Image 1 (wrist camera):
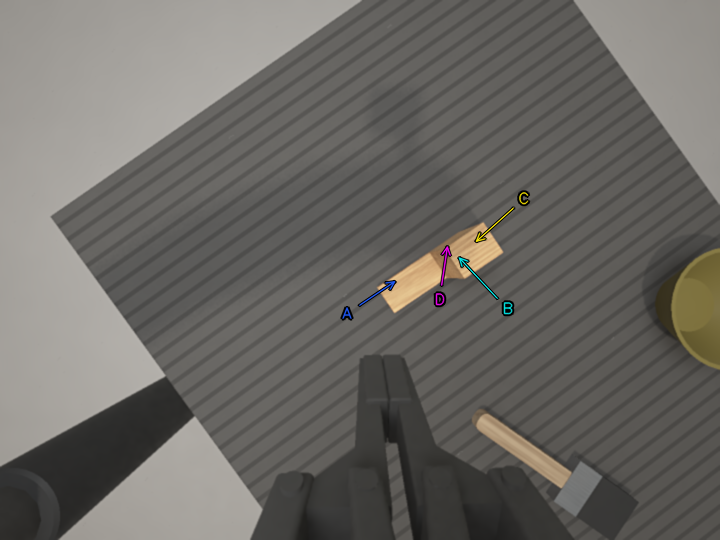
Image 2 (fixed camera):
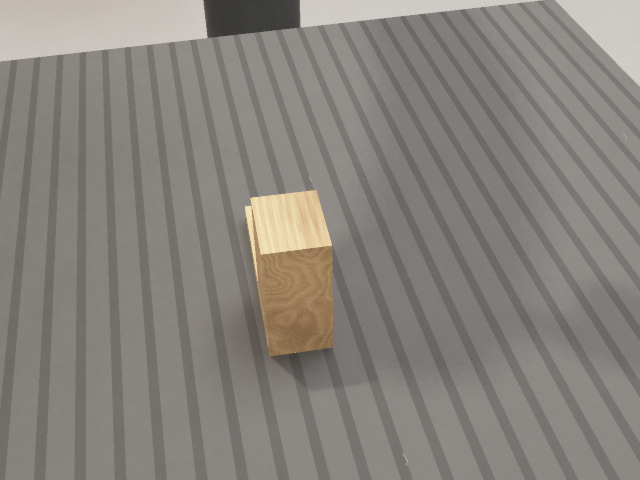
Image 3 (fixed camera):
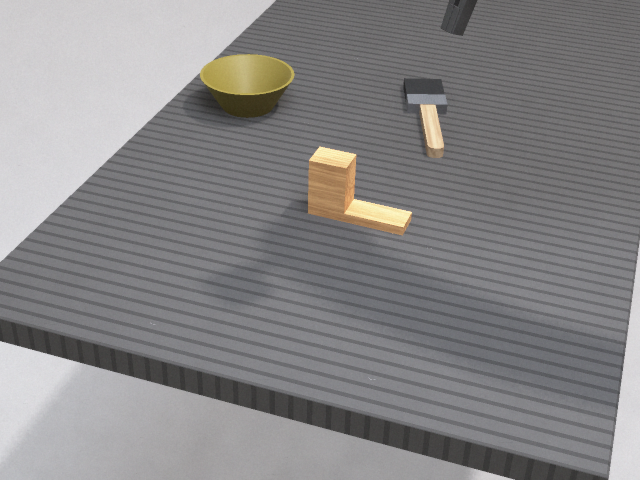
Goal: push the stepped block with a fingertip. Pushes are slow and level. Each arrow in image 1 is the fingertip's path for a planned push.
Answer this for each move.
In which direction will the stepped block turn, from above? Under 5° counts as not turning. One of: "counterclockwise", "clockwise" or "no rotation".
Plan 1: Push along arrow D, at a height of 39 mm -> clockwise
